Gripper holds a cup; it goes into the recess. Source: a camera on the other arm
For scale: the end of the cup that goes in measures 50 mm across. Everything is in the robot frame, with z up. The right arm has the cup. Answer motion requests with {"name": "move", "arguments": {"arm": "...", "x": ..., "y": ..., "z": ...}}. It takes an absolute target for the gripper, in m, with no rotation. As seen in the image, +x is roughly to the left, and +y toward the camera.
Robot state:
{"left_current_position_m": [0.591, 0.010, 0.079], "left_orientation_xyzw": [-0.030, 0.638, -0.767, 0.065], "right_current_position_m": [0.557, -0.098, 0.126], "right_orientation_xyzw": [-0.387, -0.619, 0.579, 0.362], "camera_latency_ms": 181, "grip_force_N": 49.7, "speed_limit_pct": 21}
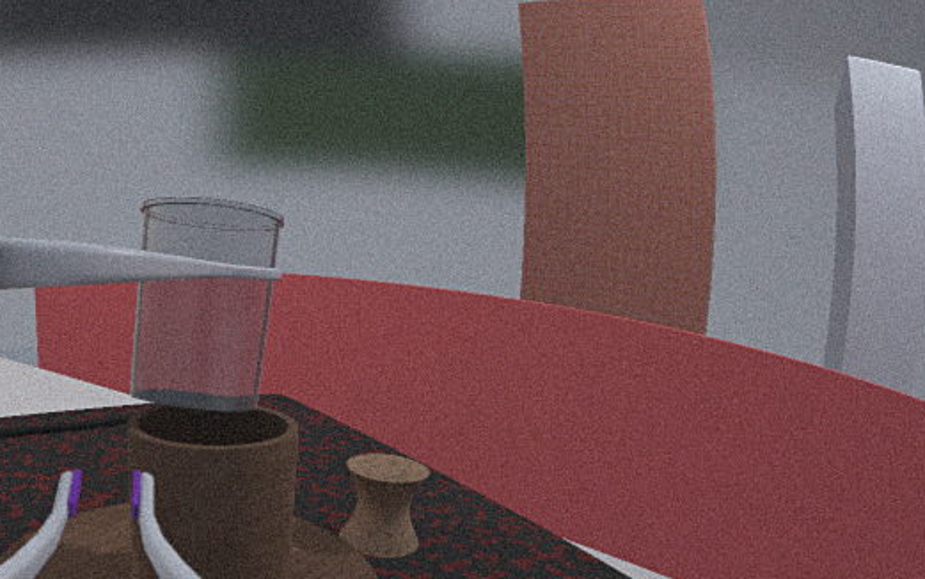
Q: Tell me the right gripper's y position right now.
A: -0.098 m
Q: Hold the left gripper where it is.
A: {"name": "move", "arguments": {"arm": "left", "x": 0.591, "y": 0.010, "z": 0.079}}
